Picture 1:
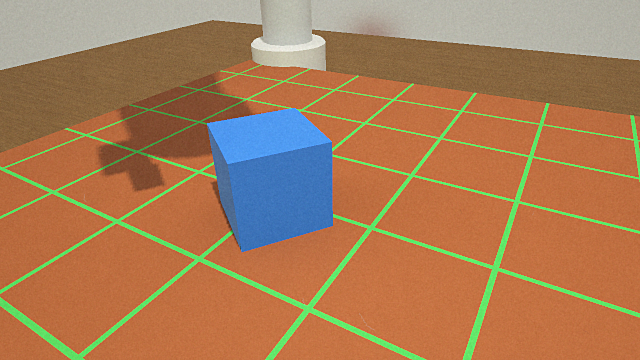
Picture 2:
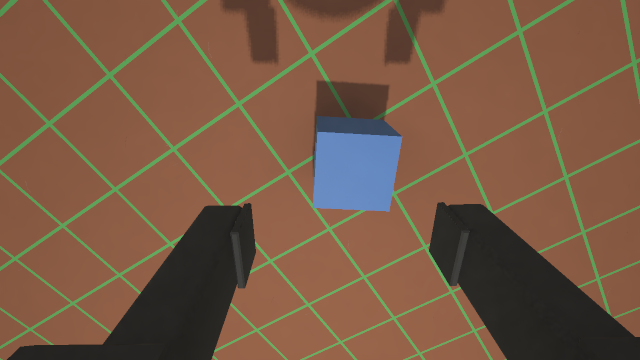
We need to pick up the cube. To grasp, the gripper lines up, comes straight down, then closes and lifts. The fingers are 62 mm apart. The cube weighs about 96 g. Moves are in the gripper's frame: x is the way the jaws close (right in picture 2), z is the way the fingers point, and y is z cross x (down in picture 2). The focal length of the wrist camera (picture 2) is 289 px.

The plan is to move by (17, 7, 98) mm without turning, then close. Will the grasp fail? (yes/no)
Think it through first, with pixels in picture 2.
Open fingertips: (309, 157) and (401, 157)
Their height above the table: 20 mm
Way in: clear.
The fingers overlap it by 27 mm from their tips.
Width at the pads: 48 mm
Once gripped, the pads press on it head-on.
Weight: about 96 g
Center of mass: (350, 160), 1 mm horizontally from the middle of where it's gripped
The pads can hold that.
Answer: no

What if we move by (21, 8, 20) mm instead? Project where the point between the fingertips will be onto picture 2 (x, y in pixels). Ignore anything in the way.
(388, 218)

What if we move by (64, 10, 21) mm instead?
(486, 220)

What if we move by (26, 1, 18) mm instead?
(404, 205)

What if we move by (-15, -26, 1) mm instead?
(297, 155)

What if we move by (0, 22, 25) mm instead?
(337, 240)

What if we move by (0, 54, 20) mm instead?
(335, 301)

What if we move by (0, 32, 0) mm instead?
(340, 298)
